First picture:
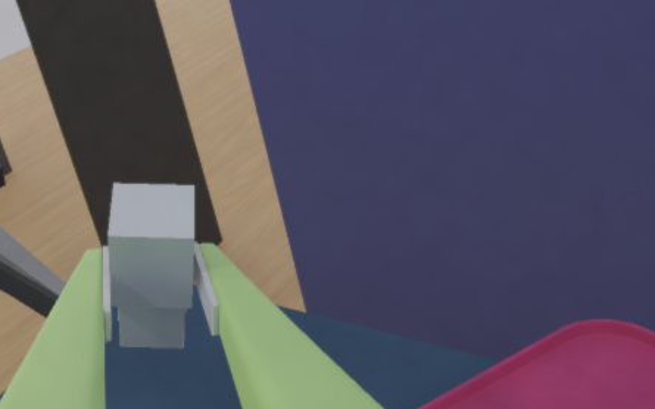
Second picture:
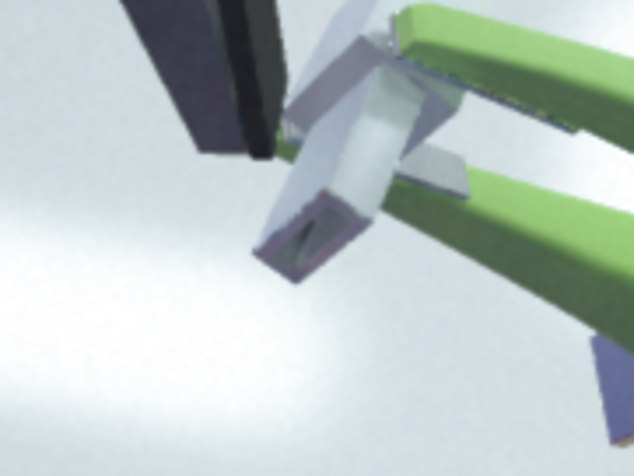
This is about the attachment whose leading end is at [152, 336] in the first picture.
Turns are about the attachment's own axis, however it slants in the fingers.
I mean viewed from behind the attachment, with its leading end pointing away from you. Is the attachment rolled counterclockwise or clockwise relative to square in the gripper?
Clockwise

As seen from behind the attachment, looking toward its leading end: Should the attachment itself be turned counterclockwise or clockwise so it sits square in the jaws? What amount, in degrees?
6.2 degrees counterclockwise

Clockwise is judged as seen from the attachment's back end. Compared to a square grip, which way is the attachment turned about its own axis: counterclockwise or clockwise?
Clockwise

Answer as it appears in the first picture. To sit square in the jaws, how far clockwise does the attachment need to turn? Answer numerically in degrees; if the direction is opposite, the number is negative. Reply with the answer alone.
-6.2
